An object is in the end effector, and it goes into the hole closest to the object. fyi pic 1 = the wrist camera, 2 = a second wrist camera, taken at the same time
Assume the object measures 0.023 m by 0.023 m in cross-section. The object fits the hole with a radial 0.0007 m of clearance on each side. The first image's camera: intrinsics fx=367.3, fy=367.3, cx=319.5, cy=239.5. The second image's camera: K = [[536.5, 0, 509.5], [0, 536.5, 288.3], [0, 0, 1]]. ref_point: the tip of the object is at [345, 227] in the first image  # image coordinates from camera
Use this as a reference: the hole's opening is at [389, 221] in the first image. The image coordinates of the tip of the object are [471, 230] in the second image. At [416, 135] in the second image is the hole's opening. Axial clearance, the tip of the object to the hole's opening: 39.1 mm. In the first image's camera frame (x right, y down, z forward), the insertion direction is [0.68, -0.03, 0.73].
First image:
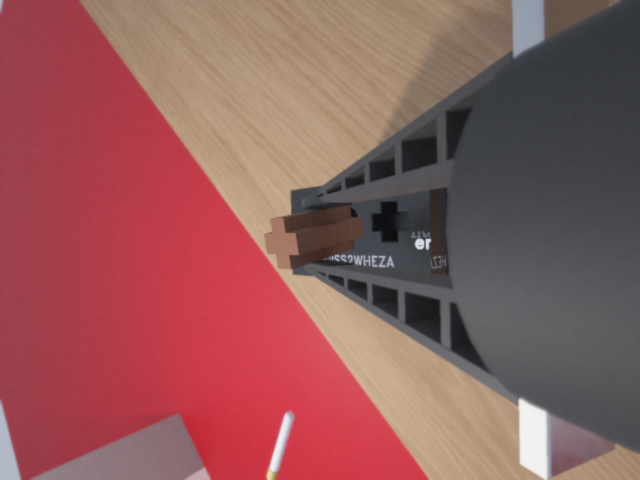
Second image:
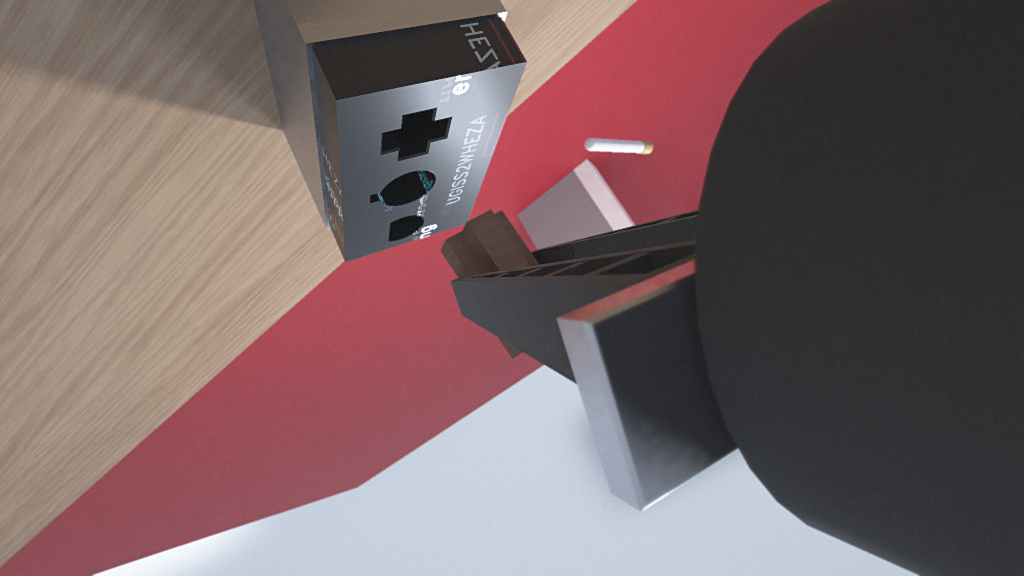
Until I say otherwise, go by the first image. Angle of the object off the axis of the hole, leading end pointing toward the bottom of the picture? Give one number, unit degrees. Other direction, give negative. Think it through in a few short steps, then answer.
Leading end at [345, 227]
30 mm back along its center line: [302, 238]
If it were straight, that would be at [304, 227]
The difference has a component of 10.9 px toward the bottom of the picture
At about 2.15 px/mm, that's 10.9 / 2.15 = 5.1 mm
Its back end leans asin(5.1 / 30) = 10° that way, so its leading end points toward the top of the picture
Answer: -10
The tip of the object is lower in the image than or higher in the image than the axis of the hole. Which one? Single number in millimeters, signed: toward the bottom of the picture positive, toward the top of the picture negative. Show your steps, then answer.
Leading end at [345, 227], hole at [389, 221]
Gap along the axis ≈ 39.1 mm
Pushed straight in, it lands at [386, 227]
Its miss has a component of 5.7 px toward the bottom of the picture
Scale that way ≈ 1.67 px/mm
Offset = 5.7 / 1.67 = 3.4 mm
Answer: 3.4
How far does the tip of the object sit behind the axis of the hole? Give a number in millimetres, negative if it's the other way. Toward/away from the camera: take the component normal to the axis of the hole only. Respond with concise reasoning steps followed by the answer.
The first image: leading end at [345, 227], hole at [389, 221]
The second image: leading end at [471, 230], hole at [416, 135]
Let g be the gap along the axis, d the offset away from the first image's camera, and s the offset downward in the first image
s ≈ 3.4 mm
In the first image it looks 22.3 mm out along the axis: 0.53 g + 0.85 d - 0.01 s = 22.3
In the second image it looks 34.7 mm out along the axis: 0.85 g + 0.49 d + 0.21 s = 34.7
Solving: g = 38.8 mm, d = 2.1 mm
Answer: 2.1
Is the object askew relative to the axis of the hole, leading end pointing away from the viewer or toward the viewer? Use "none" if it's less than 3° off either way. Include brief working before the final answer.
If it were straight, the object would be seen about 39° from end-on
It's seen about 43° from end-on
Its back end leans 43 - 39 = 4° away from the viewer, so its leading end points toward the viewer
Answer: Toward
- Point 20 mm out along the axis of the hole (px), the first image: [369, 221]
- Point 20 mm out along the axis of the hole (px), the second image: [439, 183]
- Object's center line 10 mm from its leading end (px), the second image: [487, 254]
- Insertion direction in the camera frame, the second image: [-0.44, -0.87, 0.24]
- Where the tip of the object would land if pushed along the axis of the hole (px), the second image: [424, 137]
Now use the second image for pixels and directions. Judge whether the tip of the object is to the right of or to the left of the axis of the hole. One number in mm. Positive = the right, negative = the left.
2.4
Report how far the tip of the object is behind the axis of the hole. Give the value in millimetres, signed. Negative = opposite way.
3.0
